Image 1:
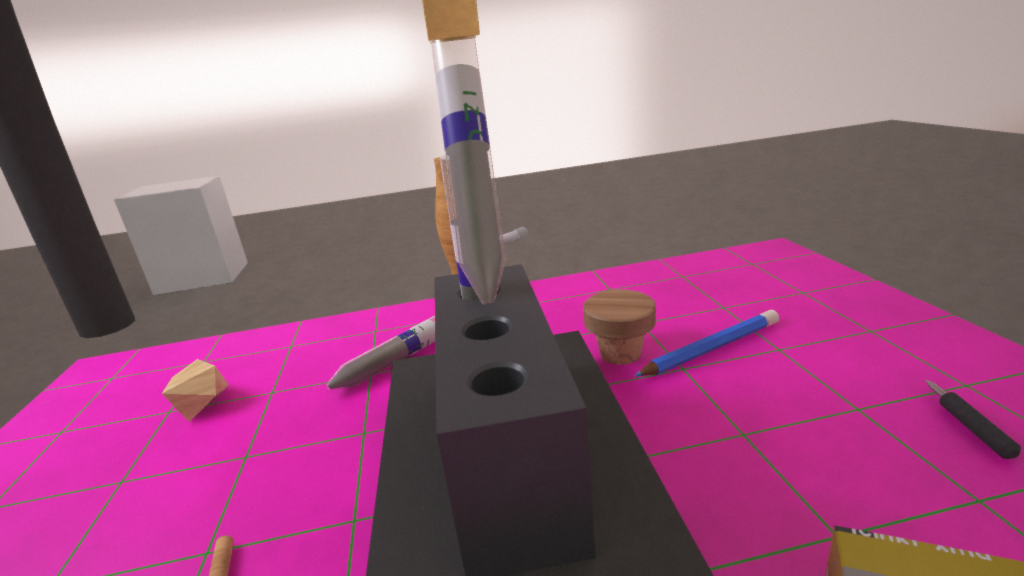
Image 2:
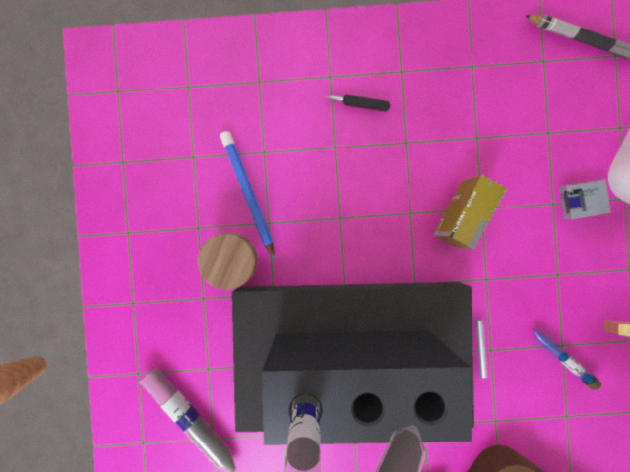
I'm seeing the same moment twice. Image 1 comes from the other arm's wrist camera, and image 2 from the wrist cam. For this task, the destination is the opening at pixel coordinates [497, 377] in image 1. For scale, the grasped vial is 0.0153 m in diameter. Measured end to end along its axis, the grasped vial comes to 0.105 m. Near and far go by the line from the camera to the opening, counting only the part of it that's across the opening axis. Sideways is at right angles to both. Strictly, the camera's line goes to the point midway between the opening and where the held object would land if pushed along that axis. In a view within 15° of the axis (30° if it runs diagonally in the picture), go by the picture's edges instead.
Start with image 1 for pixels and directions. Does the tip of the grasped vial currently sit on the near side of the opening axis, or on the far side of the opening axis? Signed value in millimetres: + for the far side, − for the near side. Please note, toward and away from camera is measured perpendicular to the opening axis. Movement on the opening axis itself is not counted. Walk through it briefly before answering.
Image 1: tip at x=488, y=303, opening at x=497, y=377
Image 2: tip at x=414, y=429, opening at x=431, y=408
Let g be the gap along the axis, d the offset away from image 1's camera, and s the offset to the right in image 1
s ≈ 0.5 mm
In image 1 it looks 24.0 mm out along the axis: 0.84 g + 0.54 d = 24.0
In image 2 it looks 3.4 mm out along the axis: 0.59 g - 0.45 d - 0.67 s = 3.4
Solving: g = 18.4 mm, d = 15.8 mm
Answer: 15.8
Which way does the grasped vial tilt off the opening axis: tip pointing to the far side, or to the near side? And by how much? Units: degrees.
near side, 30 deg
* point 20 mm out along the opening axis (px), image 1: x=489, y=320
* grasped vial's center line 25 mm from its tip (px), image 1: x=478, y=228
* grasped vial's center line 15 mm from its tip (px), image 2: x=406, y=448
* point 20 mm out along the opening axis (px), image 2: x=447, y=433
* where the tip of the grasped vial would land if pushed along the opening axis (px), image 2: x=402, y=406
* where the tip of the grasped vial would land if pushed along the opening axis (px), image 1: x=495, y=352
